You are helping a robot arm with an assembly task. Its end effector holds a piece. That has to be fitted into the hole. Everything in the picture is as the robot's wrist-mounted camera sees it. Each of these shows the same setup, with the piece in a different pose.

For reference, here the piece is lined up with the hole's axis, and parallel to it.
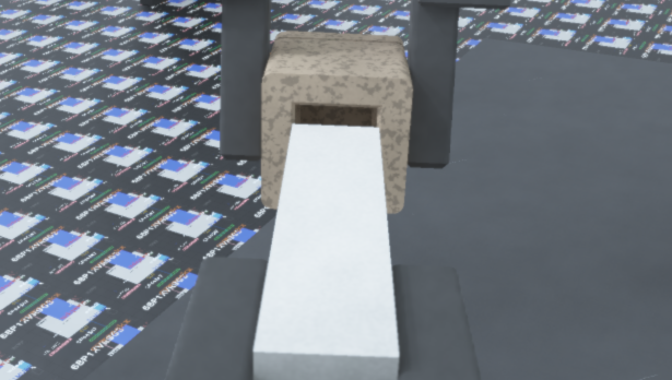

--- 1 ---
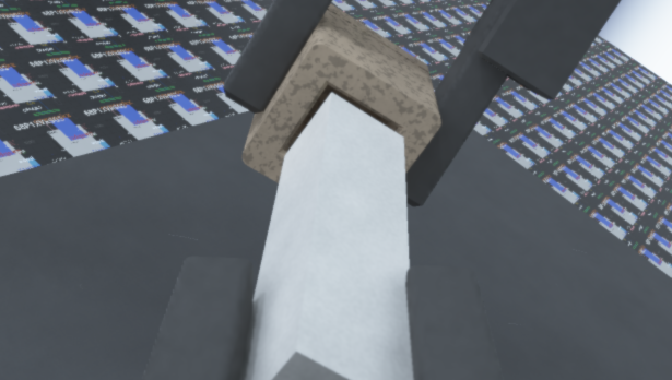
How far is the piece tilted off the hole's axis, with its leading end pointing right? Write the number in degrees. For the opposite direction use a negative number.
1.5

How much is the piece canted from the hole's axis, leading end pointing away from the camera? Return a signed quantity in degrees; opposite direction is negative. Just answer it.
-4.0

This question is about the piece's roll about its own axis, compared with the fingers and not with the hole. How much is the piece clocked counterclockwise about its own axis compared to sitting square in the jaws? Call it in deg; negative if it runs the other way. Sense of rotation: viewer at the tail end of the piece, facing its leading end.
-31.5

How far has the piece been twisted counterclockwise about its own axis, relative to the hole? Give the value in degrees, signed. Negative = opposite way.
-1.2
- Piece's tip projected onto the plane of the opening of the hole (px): (344, 133)
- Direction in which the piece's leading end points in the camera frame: [0.05, -0.46, 0.89]

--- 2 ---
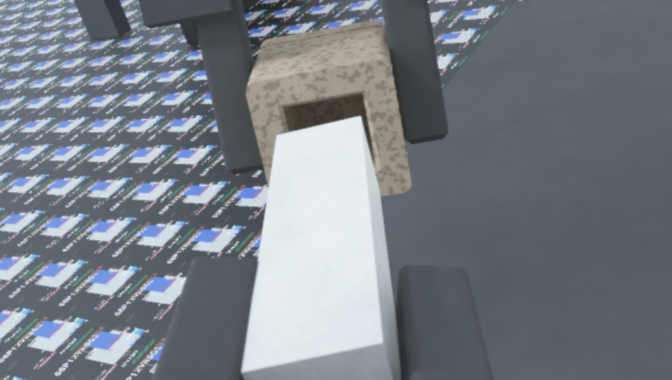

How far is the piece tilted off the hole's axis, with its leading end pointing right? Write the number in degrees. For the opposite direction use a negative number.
-1.3

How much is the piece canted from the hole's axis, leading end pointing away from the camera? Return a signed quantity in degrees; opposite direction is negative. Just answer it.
-0.3

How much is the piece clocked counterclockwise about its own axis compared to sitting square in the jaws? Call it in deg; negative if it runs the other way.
16.1

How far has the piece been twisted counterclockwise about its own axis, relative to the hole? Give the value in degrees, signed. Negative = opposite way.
3.0
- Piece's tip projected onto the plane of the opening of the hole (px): (330, 139)
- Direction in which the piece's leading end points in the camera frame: [-0.01, -0.39, 0.92]

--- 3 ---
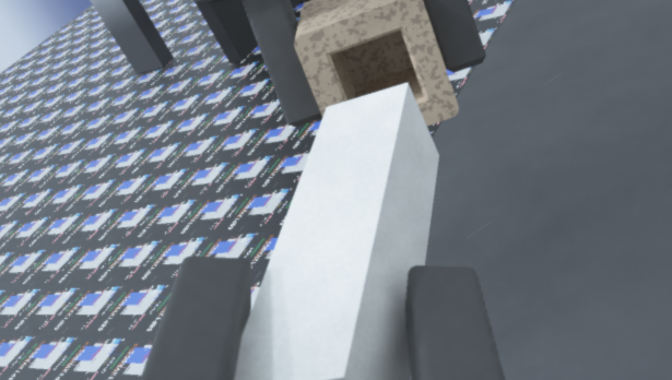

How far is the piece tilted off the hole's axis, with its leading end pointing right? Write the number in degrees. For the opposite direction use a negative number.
10.1

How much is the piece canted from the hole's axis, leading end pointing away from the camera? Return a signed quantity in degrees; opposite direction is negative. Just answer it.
-8.6

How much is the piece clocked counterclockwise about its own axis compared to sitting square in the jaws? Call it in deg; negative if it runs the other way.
25.9

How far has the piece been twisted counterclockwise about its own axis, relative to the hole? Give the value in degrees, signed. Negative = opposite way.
2.5
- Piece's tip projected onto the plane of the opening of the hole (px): (377, 77)
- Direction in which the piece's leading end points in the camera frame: [0.17, -0.52, 0.84]

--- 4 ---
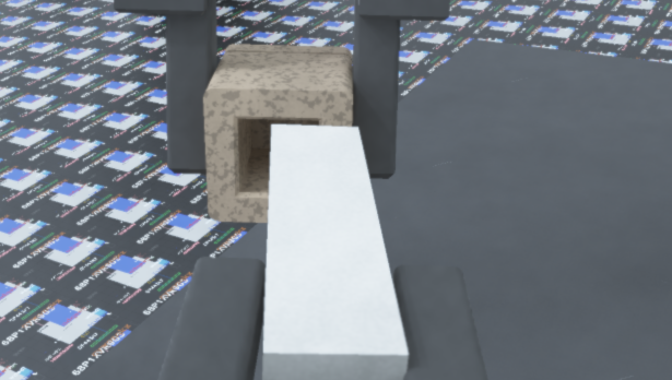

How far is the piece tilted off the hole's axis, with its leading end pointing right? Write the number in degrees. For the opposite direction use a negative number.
-4.0

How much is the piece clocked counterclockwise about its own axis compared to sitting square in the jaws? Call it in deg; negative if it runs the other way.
-1.2

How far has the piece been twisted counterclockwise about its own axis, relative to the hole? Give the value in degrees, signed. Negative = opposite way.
-2.3
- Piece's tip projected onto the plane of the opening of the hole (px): (315, 144)
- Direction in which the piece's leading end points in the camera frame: [-0.06, -0.38, 0.92]

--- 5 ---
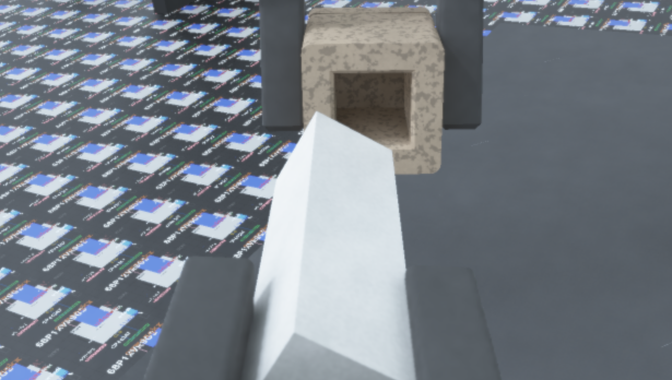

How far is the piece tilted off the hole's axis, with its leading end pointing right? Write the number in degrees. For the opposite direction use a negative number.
0.0

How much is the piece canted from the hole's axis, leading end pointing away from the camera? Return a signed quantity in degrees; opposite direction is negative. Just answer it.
0.0

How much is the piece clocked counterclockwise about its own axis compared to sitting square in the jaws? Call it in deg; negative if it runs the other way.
-26.8

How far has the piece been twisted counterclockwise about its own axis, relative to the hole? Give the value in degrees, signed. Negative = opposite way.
-30.0
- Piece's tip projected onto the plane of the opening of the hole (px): (335, 125)
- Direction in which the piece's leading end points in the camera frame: [0.01, -0.38, 0.92]

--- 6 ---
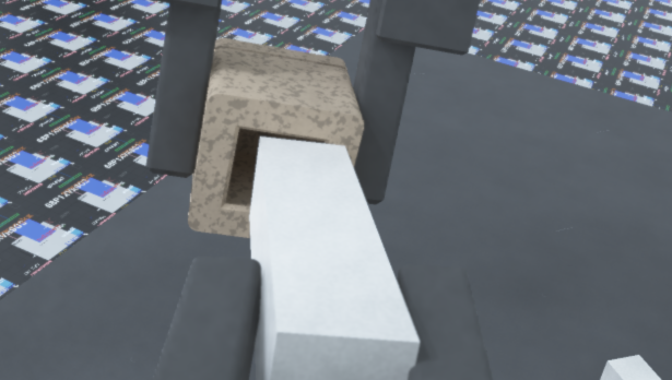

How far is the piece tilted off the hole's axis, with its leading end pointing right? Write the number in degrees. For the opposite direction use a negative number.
-1.2

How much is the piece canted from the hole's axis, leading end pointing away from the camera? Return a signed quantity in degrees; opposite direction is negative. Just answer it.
7.2

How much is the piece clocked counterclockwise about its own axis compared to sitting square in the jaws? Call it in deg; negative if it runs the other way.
-6.4

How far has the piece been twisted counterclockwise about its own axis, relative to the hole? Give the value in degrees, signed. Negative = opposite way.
2.9
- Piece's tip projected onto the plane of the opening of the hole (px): (296, 178)
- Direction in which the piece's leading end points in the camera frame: [-0.12, -0.31, 0.94]

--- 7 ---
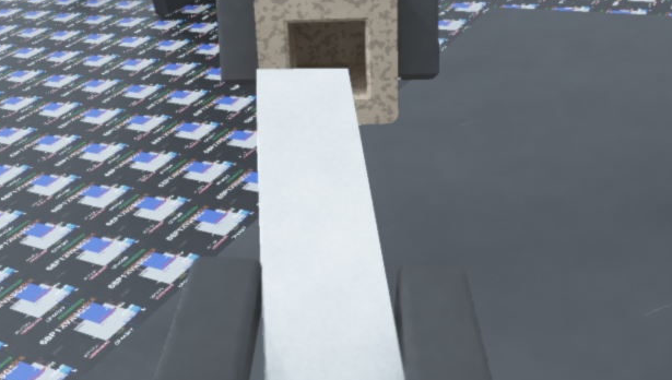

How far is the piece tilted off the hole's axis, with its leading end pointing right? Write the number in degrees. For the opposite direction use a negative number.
-7.9

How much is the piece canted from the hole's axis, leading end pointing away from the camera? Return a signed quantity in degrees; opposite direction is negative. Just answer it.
-15.4

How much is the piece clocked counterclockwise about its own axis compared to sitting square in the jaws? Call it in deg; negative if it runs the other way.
-0.9

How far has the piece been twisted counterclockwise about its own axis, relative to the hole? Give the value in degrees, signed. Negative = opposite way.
-4.3
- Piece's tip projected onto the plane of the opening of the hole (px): (307, 62)
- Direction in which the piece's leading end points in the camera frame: [-0.10, -0.62, 0.78]
